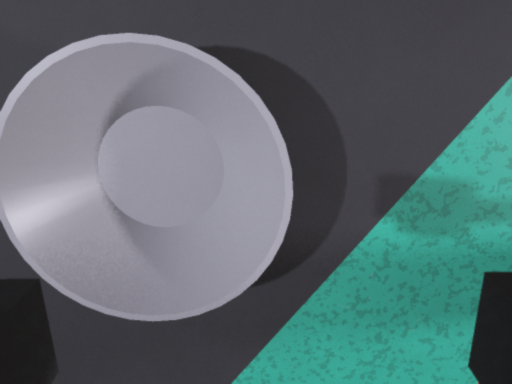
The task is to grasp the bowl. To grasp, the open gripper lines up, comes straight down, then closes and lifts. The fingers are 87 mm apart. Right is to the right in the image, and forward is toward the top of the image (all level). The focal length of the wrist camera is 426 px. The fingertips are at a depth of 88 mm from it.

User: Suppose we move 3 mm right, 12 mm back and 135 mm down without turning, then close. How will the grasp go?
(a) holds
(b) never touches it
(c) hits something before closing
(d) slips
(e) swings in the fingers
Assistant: e
